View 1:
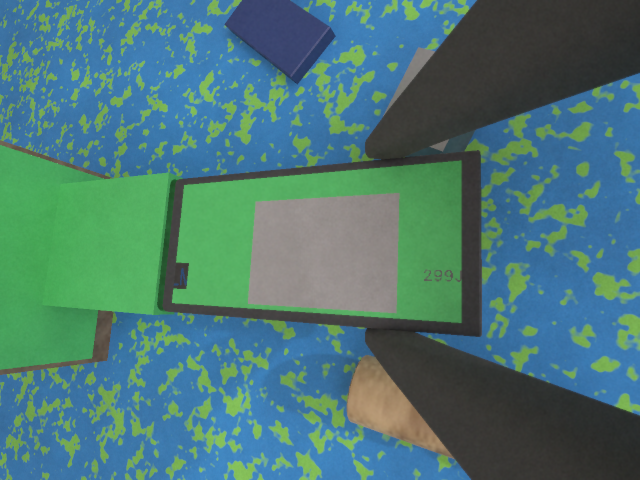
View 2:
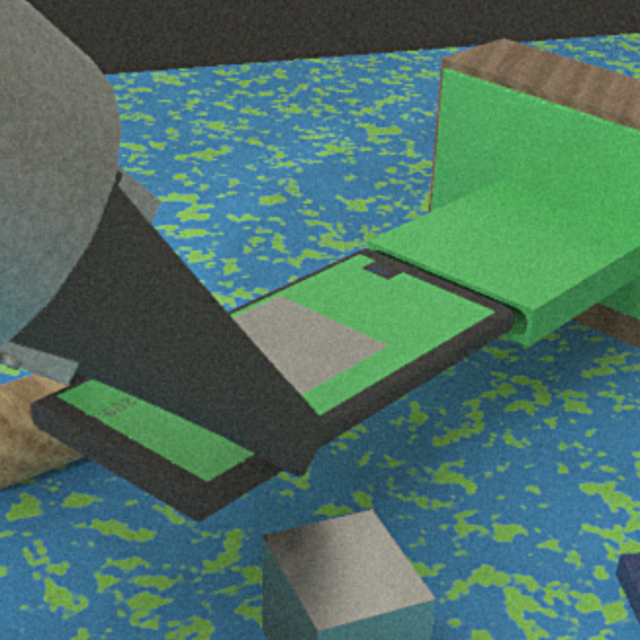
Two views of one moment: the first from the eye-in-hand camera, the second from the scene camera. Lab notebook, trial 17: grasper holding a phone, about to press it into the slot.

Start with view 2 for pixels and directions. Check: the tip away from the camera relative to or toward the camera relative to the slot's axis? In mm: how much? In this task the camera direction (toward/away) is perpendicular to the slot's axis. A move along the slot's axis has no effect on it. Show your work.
View 2: tip at (435, 288), slot at (445, 292)
View 1: tip at (175, 244), slot at (171, 243)
Let g be the gap along the axis, d the offset away from view 2's camera, and s the offset downward in view 2
s ≈ -2.4 mm
In view 2 it looks 2.0 mm out along the axis: 0.67 g + 0.74 d = 2.0
In view 1 it looks 0.2 mm across the axis (down is positive): 0.84 d - 0.55 s = 0.2
Solving: g = 4.5 mm, d = -1.3 mm
Answer: toward, 1.3 mm
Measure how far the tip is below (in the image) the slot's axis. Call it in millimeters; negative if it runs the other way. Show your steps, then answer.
Tip at (435, 288), slot at (445, 292)
Gap along the axis ≈ 4.5 mm
Pushed straight in, it lands at (445, 282)
Its miss has a component of 8.7 px up in the image
Scale that way ≈ 3.61 px/mm
Offset = 8.7 / 3.61 = 2.4 mm
Answer: -2.4
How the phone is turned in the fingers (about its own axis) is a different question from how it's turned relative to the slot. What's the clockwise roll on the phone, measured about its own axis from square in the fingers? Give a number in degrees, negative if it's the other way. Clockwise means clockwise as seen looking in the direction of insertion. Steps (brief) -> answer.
Across its tip, its midline runs from (434, 298) to (436, 277)
Square in the fingers, that would run from (435, 298) to (434, 277)
So it's rolled about 9° clockwise
Answer: 9
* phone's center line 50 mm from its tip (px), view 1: (284, 243)
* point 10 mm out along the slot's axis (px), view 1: (190, 243)
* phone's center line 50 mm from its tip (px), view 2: (314, 352)
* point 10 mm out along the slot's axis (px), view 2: (424, 304)
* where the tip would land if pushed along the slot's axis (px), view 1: (166, 244)
